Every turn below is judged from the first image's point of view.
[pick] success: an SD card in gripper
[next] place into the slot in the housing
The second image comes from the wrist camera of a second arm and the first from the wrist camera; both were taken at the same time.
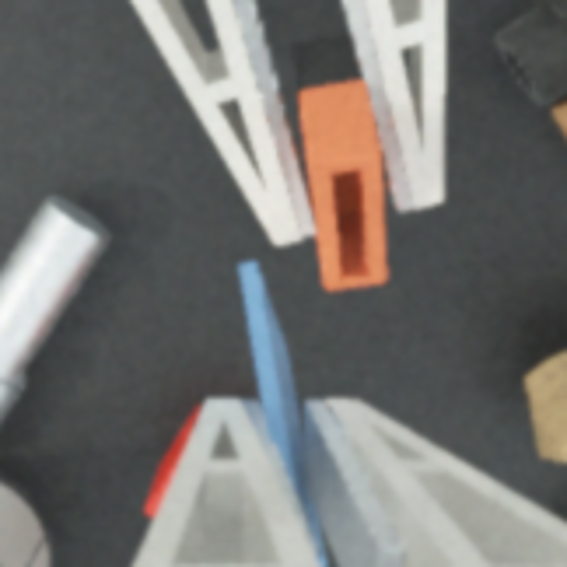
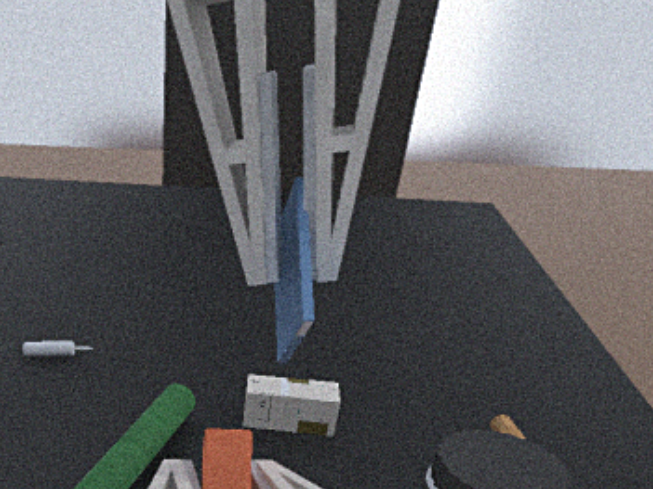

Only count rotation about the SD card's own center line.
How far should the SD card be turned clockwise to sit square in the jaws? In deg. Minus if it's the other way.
17

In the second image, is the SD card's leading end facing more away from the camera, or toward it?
Toward

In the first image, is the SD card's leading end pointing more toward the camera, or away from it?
Away
